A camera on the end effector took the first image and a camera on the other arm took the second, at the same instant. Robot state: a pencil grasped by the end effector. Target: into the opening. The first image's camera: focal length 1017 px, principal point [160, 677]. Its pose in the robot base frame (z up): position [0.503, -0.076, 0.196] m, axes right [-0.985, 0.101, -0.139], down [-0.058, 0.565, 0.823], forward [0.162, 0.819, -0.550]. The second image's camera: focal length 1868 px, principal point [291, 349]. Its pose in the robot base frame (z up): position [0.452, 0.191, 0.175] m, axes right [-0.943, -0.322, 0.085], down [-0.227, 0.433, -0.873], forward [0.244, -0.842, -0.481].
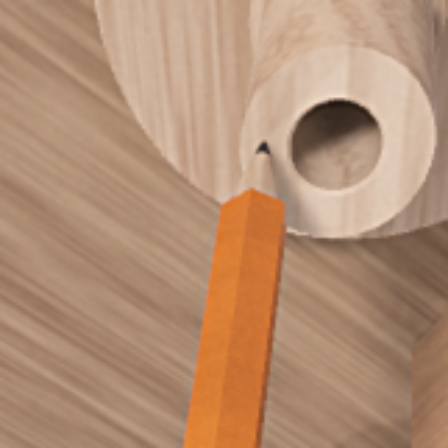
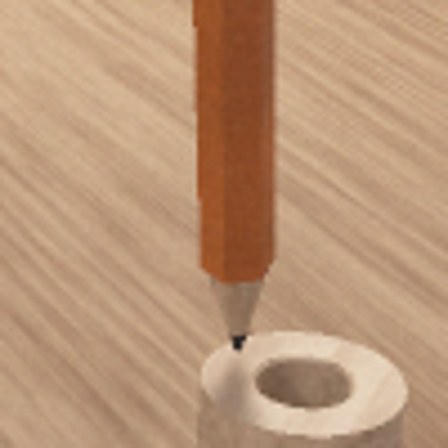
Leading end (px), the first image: [264, 143]
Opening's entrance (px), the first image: [335, 148]
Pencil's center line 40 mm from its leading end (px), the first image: [231, 385]
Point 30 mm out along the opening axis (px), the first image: [324, 288]
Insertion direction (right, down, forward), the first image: [0.14, -0.82, 0.55]
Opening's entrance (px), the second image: [304, 381]
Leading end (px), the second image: [238, 350]
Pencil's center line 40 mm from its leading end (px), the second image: [235, 70]
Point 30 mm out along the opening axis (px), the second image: [327, 158]
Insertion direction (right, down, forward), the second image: [-0.09, 0.87, 0.48]
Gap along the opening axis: 1 mm
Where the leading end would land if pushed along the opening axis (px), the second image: [237, 358]
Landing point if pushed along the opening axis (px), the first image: [264, 139]

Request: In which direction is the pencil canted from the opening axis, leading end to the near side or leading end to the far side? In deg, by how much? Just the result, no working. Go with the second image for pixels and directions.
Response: Far side, 10°

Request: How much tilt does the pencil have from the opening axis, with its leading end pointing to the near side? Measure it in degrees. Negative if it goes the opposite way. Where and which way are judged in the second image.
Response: -10

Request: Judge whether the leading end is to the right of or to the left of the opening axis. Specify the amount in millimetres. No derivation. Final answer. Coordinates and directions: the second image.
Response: Left, 9 mm

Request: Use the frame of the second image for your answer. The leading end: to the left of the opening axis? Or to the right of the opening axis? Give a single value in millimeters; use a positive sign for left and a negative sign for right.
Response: 9

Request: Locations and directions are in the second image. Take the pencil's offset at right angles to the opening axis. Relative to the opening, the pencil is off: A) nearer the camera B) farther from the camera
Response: B

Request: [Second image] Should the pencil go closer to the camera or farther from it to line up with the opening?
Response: Closer

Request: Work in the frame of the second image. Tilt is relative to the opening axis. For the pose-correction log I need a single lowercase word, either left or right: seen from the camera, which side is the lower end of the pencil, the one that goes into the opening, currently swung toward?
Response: right

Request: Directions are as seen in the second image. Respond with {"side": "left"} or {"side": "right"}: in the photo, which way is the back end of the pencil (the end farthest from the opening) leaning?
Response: {"side": "left"}

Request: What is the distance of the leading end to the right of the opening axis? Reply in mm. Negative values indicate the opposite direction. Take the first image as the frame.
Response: -10

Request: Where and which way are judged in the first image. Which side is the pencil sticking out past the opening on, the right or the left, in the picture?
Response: left
